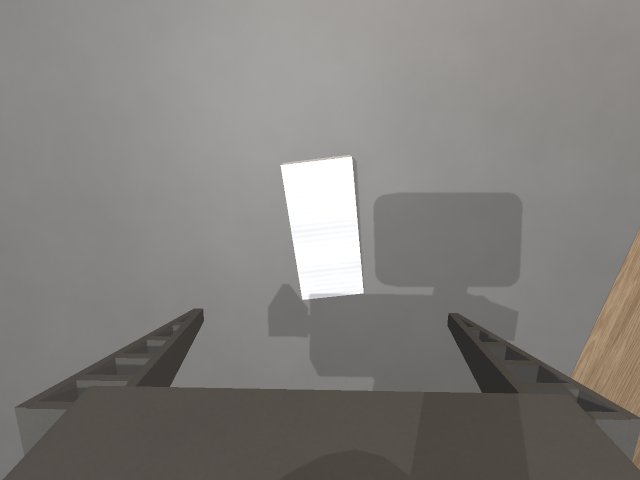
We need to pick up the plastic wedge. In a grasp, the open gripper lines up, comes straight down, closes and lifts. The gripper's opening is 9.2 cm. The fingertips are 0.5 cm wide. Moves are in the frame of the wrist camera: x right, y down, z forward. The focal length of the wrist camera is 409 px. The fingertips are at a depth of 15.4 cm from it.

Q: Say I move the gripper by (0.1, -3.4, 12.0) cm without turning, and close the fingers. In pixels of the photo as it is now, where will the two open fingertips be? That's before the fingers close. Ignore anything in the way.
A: (256, 231) and (393, 233)

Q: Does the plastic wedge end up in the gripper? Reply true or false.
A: true

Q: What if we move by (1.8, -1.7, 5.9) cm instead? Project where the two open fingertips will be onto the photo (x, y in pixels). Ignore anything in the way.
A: (271, 262) and (447, 265)

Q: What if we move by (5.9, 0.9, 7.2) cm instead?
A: (348, 306) and (514, 309)

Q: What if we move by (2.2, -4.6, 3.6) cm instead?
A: (273, 201) and (471, 204)

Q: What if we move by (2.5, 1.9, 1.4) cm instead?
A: (274, 354) and (498, 358)

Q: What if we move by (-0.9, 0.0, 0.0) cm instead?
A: (178, 314) and (422, 319)

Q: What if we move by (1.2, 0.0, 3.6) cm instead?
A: (251, 300) and (449, 304)

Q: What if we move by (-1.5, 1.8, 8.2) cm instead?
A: (218, 320) and (378, 322)

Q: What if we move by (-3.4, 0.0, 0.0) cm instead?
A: (114, 314) and (358, 319)
